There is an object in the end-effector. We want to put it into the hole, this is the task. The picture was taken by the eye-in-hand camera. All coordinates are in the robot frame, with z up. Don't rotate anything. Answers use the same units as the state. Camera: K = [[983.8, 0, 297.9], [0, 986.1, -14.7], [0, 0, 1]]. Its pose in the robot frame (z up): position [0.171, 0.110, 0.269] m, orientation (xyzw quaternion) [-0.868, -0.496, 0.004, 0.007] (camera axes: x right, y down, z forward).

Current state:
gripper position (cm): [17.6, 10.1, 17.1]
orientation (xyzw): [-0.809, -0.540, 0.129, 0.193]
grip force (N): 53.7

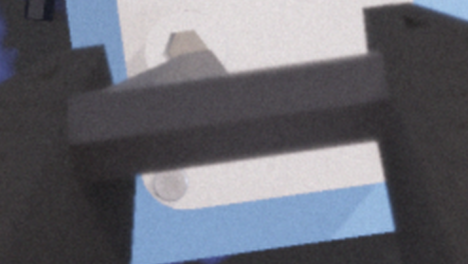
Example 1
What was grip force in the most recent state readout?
53.7 N
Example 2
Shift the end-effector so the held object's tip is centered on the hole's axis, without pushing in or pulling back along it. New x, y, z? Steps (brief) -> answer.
Now at [17.6, 10.1, 17.1]
Move by [-0.5, -0.5, 0.0]
x: 17.6 - 0.5 = 17.1
y: 10.1 - 0.5 = 9.6
z: 17.1 + 0.0 = 17.1
Answer: [17.1, 9.6, 17.1]
